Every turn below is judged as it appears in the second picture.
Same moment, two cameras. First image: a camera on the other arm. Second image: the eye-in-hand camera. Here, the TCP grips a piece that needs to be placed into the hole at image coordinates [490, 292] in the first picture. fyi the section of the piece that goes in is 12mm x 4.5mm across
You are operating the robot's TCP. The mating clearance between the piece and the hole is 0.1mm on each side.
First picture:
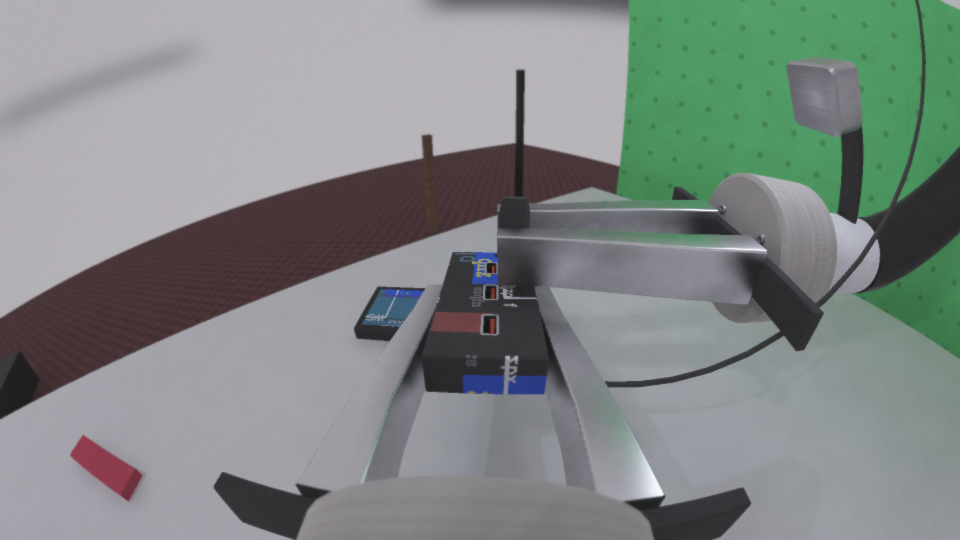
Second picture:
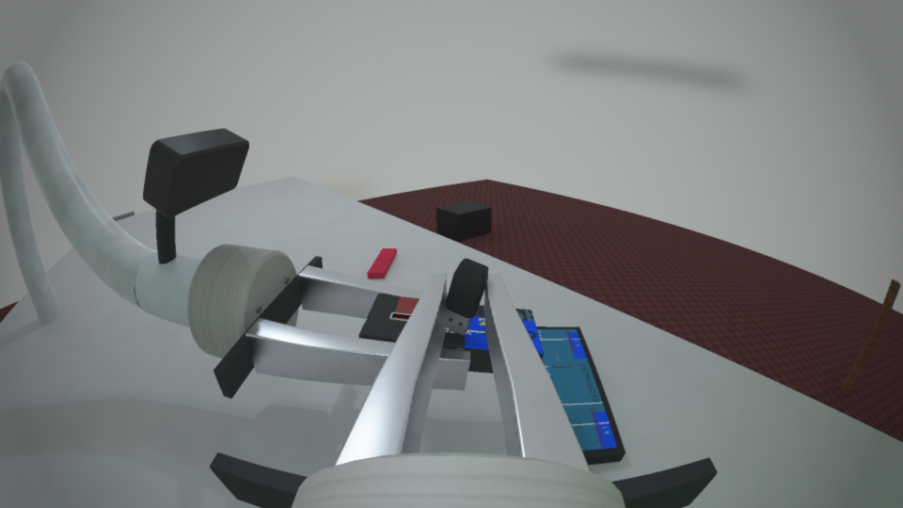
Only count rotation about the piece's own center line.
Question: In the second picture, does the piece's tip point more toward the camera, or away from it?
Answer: away
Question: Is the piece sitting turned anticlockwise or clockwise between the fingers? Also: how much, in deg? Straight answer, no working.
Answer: 20° clockwise
